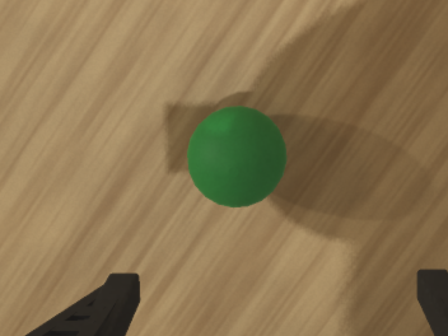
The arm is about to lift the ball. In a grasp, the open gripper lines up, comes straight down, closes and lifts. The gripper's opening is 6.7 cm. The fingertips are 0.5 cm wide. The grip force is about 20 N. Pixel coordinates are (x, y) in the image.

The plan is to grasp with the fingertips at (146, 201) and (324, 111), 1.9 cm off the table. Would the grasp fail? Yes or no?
No
